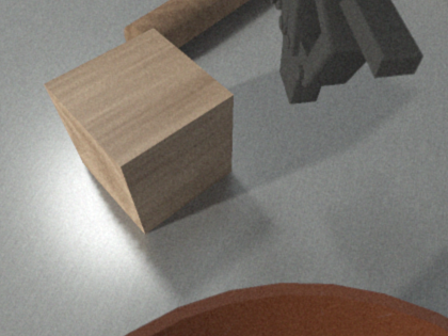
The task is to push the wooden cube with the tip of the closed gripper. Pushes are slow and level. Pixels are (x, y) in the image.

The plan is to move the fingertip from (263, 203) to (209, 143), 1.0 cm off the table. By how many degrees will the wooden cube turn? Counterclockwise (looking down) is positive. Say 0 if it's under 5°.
42
